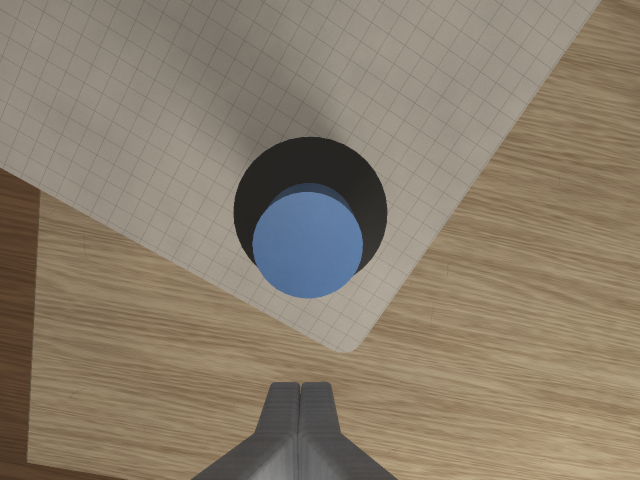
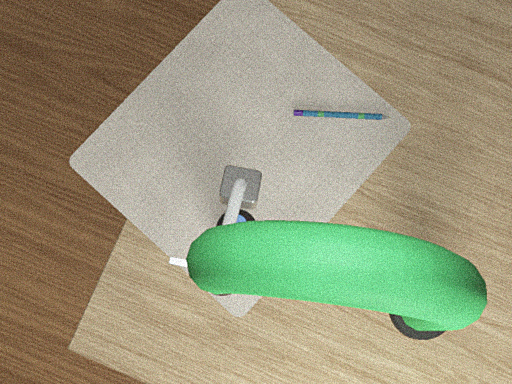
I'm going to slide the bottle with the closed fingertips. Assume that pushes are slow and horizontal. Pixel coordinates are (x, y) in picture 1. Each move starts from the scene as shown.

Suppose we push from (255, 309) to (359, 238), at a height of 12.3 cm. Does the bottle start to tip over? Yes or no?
Yes

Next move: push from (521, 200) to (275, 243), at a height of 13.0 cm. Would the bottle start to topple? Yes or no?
Yes

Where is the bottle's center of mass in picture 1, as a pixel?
(311, 199)
